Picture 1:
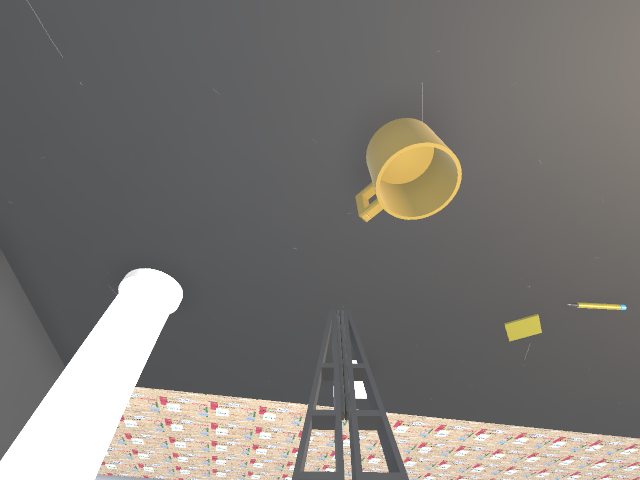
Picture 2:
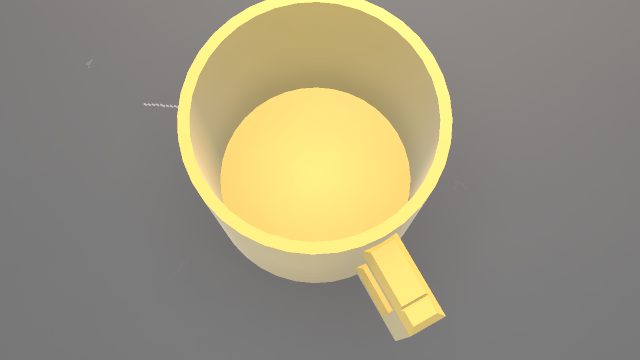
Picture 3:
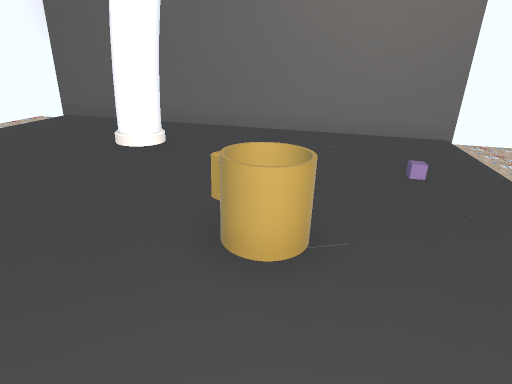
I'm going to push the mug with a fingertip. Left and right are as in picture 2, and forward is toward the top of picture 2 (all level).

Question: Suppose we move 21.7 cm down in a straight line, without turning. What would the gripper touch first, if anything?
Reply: Nothing
